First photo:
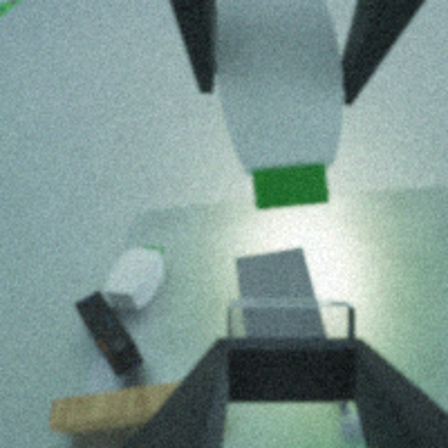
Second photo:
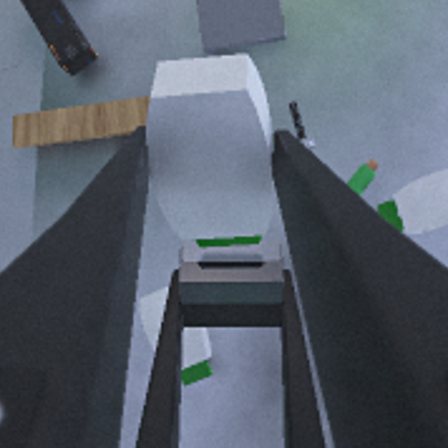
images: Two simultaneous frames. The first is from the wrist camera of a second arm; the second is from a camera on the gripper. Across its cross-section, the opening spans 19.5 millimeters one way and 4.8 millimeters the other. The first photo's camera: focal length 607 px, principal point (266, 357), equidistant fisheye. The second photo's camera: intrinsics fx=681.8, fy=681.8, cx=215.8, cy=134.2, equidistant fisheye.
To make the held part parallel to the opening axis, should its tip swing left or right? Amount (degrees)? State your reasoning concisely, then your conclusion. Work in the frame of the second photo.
Tip at (229, 242)
50 mm back along its center line: (202, 85)
If it were straight, that would be at (225, 90)
The difference has a component of 23.0 px left
At about 4.59 px/mm, that's 23.0 / 4.59 = 5.0 mm
Its back end leans asin(5.0 / 50) = 6° that way, so its tip points right
Answer: left, 6 deg

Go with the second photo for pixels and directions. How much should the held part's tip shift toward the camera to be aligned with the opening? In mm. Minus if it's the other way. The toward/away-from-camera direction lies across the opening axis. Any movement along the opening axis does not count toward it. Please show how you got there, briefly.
The second photo: tip at (229, 242), opening at (231, 260)
The first photo: tip at (292, 207), opening at (290, 302)
Let g be the gap along the axis, d the offset away from the second photo's camera, and s the offset to the right in the second photo
s ≈ -0.4 mm
In the second photo it looks 4.9 mm out along the axis: 0.63 g + 0.77 d = 4.9
In the first photo it looks 22.1 mm out along the axis: 0.99 g + 0.12 d + 0.01 s = 22.1
Solving: g = 23.9 mm, d = -13.2 mm
Answer: -13.2
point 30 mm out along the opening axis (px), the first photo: (291, 184)
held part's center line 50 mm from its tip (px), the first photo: (270, 6)
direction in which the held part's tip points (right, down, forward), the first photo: [0.10, 0.98, 0.16]
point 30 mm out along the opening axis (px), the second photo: (229, 191)
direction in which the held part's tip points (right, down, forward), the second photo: [0.13, 0.79, 0.60]
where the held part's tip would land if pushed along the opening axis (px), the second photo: (230, 295)
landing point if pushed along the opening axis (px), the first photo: (292, 309)
